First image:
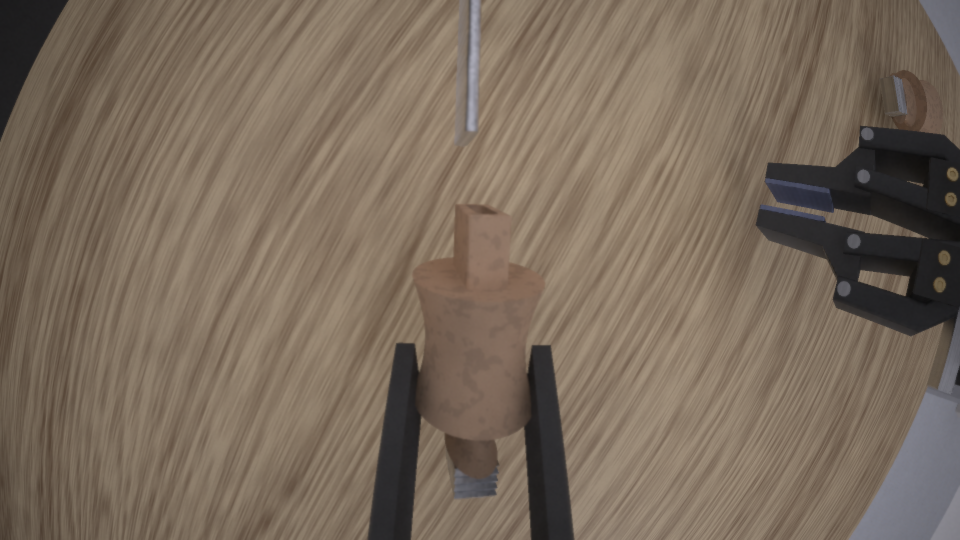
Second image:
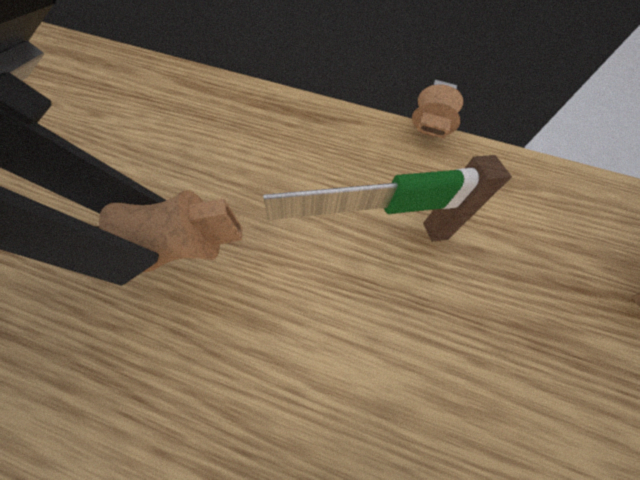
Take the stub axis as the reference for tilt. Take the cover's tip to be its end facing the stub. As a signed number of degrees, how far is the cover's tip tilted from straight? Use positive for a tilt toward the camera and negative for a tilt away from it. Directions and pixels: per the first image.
+8°
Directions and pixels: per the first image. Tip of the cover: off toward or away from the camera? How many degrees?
Toward, 8°
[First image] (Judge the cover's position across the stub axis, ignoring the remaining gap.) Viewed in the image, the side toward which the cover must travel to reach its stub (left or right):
Left
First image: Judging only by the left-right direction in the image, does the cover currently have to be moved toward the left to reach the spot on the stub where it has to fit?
Yes
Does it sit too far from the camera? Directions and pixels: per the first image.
Yes.
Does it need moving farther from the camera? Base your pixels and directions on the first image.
No.
